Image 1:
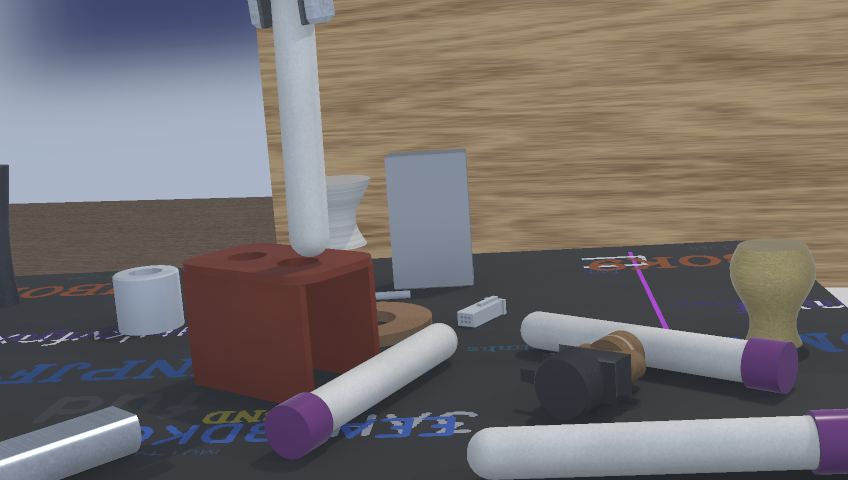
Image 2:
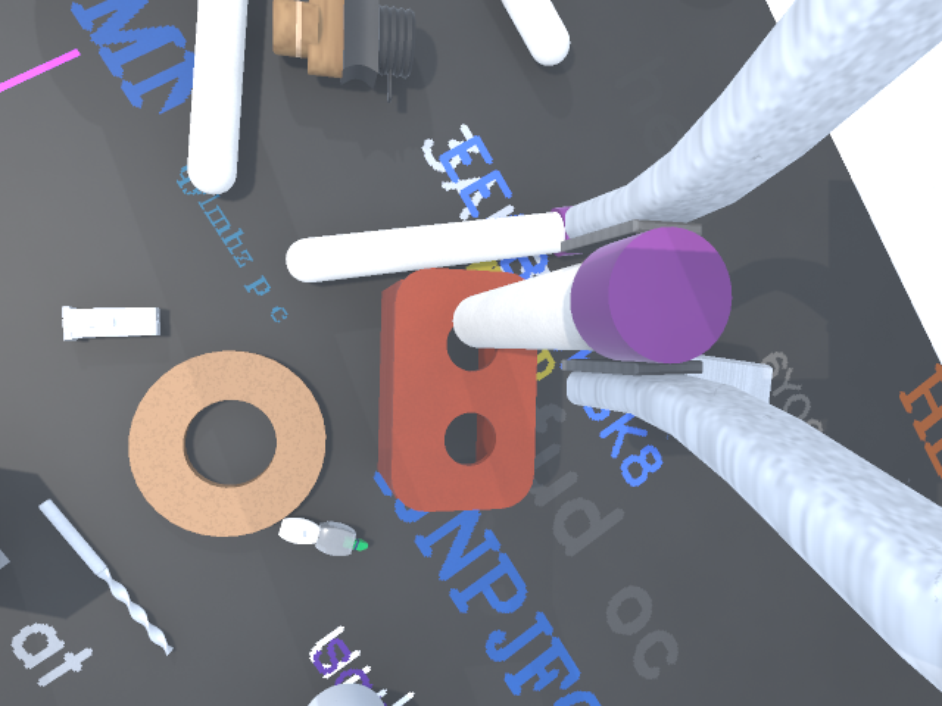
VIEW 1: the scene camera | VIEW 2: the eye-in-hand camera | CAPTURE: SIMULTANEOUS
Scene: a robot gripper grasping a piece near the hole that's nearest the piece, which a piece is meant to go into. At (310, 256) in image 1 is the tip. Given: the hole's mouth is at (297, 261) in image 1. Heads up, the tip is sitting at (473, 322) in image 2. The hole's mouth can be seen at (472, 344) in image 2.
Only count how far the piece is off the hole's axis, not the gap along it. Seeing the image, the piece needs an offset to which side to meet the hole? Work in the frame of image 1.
The left
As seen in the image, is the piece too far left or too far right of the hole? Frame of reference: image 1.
Too far right
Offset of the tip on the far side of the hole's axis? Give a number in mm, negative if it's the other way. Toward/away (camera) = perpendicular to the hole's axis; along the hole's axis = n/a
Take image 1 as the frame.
-4
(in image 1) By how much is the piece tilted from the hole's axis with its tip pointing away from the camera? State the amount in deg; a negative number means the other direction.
-1.0
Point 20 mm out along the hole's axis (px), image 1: (292, 209)
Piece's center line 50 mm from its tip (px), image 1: (300, 122)
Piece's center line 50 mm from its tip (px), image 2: (526, 315)
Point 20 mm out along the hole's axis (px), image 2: (491, 344)
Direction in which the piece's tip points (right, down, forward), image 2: [-0.23, -0.01, 0.97]
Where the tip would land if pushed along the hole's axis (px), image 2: (471, 322)
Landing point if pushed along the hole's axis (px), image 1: (311, 262)
